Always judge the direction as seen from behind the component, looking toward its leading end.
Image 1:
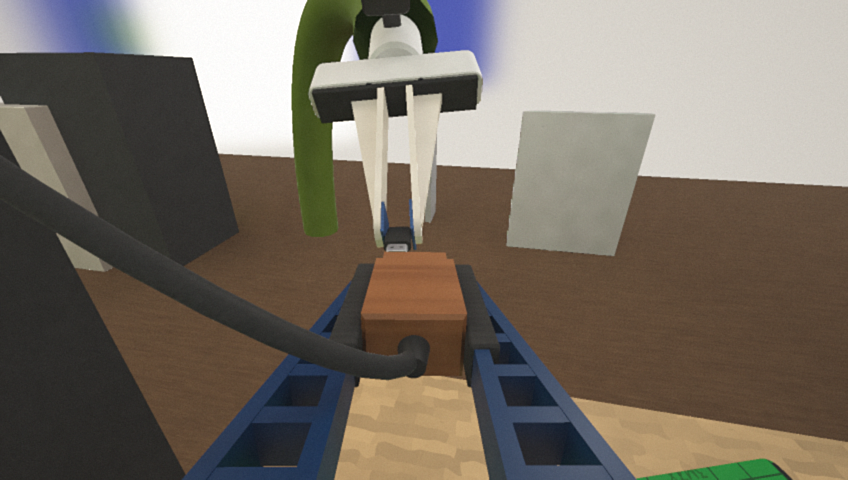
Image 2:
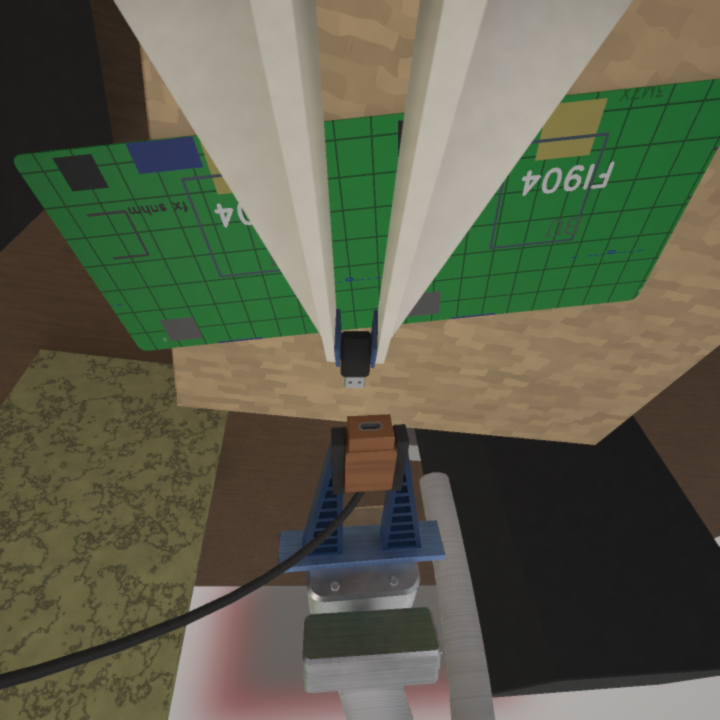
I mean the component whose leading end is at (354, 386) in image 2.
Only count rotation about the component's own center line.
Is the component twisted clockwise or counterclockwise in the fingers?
Counterclockwise
